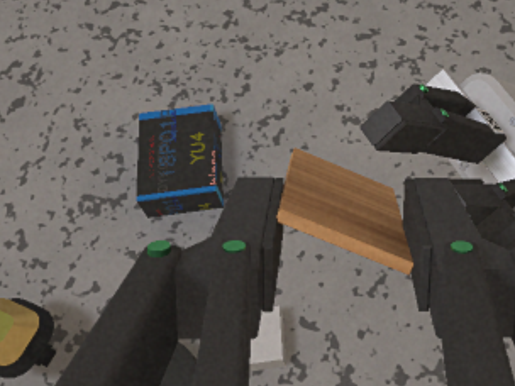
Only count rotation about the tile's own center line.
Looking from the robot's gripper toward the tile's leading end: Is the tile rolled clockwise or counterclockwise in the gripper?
Clockwise
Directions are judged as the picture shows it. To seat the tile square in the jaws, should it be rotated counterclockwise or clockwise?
Counterclockwise
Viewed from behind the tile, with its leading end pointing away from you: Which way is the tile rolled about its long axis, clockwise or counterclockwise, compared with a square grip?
Clockwise
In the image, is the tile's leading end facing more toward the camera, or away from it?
Away
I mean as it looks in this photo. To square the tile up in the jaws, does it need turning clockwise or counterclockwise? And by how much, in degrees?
22° counterclockwise
